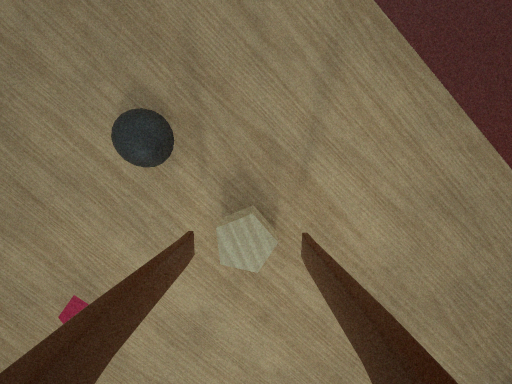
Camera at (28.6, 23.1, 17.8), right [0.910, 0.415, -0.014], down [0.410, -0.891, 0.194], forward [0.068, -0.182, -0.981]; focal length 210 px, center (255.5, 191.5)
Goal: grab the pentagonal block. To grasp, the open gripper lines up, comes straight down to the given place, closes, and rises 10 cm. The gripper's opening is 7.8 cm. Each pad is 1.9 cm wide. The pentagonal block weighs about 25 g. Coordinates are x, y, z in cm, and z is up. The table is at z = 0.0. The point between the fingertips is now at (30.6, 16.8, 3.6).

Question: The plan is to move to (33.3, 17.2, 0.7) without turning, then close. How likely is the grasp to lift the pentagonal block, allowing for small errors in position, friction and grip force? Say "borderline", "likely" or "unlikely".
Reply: unlikely

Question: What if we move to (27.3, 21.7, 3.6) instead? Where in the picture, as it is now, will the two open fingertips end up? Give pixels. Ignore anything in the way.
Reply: (174, 161) and (290, 162)

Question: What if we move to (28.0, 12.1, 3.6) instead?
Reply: (140, 281) and (242, 283)

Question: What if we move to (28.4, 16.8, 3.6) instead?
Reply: (165, 231) and (273, 232)
